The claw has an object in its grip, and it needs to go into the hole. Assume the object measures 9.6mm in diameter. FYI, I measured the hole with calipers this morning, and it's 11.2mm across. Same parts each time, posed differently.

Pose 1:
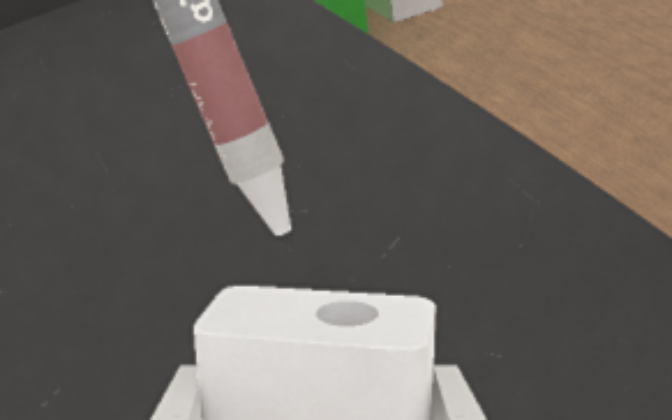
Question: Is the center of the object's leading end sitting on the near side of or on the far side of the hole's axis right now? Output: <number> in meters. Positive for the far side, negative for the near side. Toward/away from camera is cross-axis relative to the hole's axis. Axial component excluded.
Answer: -0.0005
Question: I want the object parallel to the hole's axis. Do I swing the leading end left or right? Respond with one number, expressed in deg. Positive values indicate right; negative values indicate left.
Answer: -20.5
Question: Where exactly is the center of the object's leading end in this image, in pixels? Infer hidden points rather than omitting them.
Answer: [291, 251]

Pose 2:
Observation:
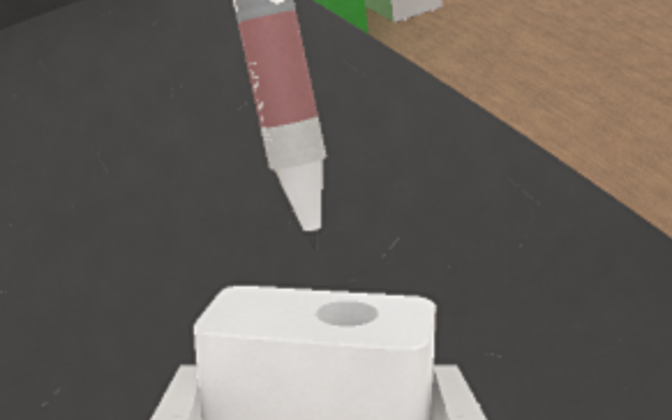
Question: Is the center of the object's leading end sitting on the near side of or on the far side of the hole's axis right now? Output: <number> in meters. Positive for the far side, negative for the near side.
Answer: -0.0021
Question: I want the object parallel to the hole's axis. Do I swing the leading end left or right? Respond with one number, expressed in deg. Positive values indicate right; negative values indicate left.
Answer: -11.0
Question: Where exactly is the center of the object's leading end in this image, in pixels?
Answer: [316, 250]

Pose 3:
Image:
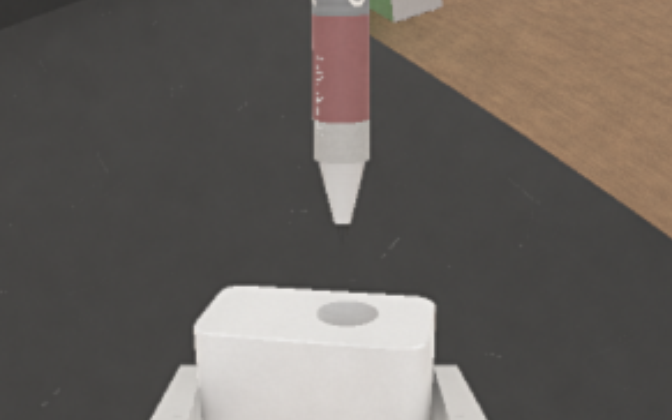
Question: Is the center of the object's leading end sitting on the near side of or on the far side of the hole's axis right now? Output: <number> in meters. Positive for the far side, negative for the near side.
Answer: 0.0047
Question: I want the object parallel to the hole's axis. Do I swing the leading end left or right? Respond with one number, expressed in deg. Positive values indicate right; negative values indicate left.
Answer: -0.1
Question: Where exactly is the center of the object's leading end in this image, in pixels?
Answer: [342, 242]

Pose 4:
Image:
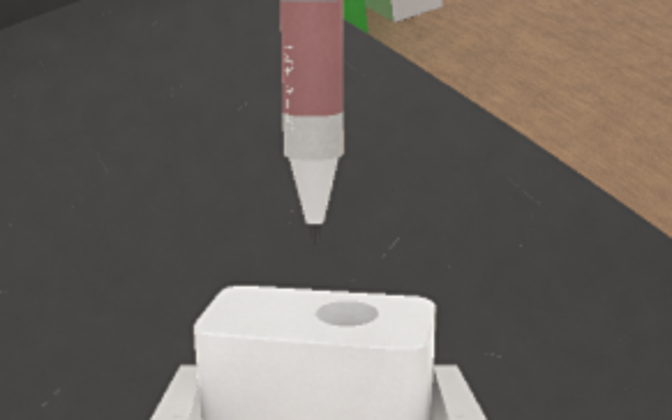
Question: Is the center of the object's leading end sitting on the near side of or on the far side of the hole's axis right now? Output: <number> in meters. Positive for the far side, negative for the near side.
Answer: -0.0044
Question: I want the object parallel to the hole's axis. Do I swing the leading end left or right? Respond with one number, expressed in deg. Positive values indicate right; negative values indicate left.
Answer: 0.0
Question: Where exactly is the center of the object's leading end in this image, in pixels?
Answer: [315, 243]
